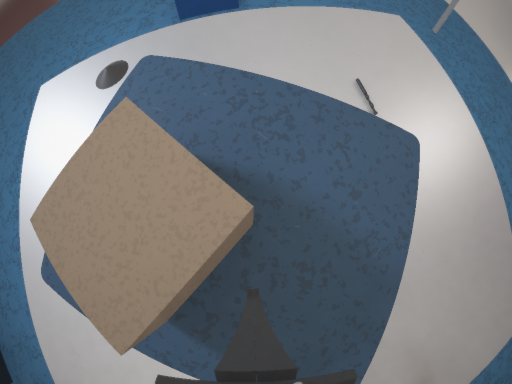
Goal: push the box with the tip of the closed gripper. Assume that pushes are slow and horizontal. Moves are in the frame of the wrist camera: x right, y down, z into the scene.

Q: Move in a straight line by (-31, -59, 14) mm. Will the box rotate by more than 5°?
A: Yes

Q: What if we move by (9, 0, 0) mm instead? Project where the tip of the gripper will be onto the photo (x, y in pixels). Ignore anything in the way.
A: (266, 291)

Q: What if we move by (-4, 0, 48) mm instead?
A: (249, 270)
